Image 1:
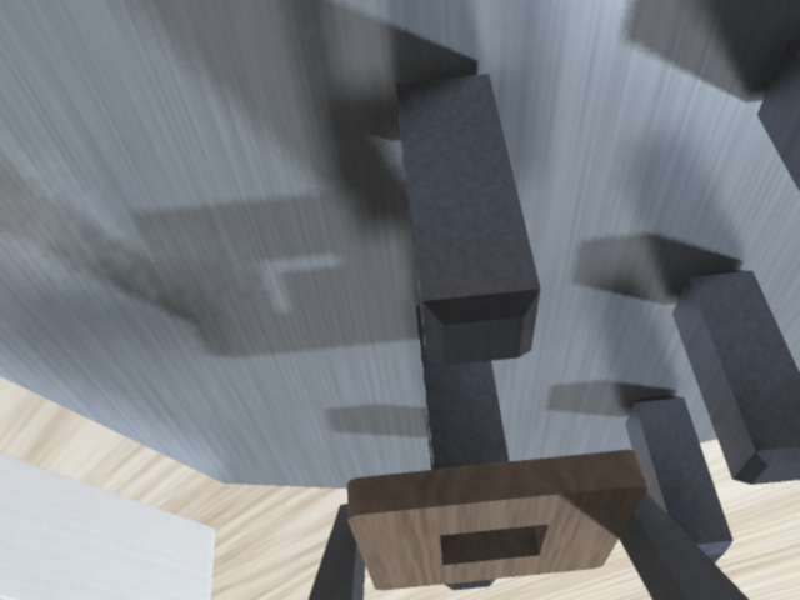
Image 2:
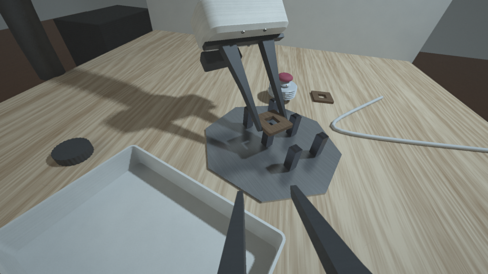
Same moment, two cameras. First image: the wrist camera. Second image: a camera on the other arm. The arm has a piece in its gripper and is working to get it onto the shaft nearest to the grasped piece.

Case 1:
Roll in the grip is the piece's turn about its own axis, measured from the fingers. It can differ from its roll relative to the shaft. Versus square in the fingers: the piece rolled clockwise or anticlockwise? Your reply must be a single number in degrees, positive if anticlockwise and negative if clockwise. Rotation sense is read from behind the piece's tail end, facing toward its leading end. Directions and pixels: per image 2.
0

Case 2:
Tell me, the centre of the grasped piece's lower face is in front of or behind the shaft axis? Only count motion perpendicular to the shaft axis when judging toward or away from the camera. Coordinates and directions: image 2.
behind

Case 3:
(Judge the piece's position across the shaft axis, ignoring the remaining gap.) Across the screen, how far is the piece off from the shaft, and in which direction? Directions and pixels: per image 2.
1.3 mm to the right

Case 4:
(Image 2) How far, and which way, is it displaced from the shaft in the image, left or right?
1.3 mm right
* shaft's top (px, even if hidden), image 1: [475, 505]
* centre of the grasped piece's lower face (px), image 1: [487, 512]
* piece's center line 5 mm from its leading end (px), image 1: [492, 542]
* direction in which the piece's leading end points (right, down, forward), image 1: [-0.08, -0.81, 0.58]
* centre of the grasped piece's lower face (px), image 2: [271, 123]
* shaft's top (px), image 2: [270, 124]
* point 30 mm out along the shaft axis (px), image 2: [273, 107]
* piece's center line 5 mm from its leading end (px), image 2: [272, 120]
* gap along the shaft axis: 1.4 mm
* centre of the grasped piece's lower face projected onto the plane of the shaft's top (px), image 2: [271, 124]
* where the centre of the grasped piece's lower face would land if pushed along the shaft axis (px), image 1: [486, 504]
